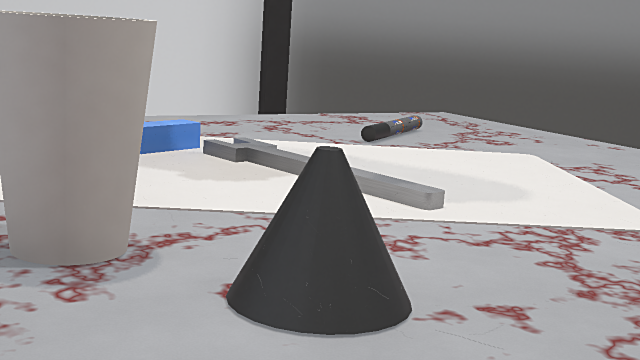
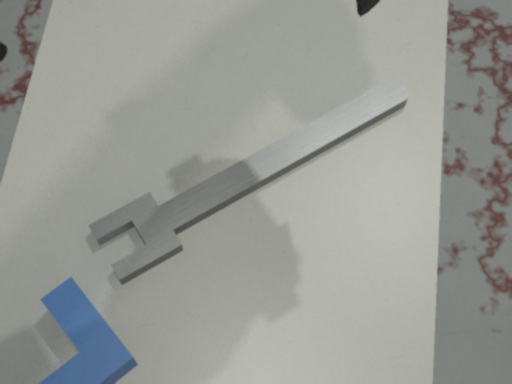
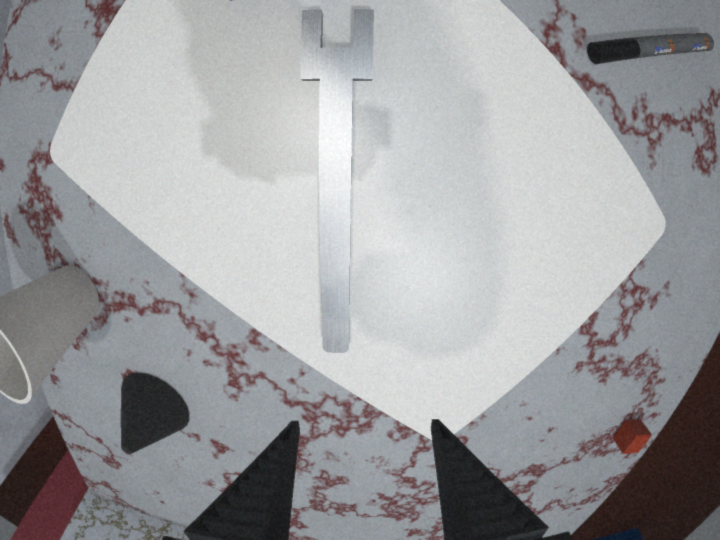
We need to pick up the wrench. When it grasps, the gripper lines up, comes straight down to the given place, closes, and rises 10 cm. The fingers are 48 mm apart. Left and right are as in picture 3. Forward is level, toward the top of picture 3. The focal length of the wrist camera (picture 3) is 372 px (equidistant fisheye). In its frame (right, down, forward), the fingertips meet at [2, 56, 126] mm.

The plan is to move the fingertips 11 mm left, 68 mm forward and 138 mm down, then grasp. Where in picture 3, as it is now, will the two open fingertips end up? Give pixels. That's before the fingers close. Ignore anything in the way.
[308, 177] and [384, 175]

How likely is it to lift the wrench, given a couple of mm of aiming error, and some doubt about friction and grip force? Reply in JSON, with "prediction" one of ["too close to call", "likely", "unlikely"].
{"prediction": "likely"}

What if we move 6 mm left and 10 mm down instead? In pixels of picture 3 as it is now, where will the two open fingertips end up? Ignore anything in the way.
[287, 407] and [412, 406]

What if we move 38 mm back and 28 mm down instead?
[314, 438] and [413, 437]

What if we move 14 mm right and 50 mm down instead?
[342, 349] and [443, 347]

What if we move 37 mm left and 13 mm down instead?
[214, 396] and [330, 401]

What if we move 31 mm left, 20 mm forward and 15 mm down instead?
[220, 354] and [345, 357]

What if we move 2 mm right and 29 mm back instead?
[311, 472] and [427, 470]

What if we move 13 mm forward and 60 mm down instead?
[314, 315] and [414, 313]
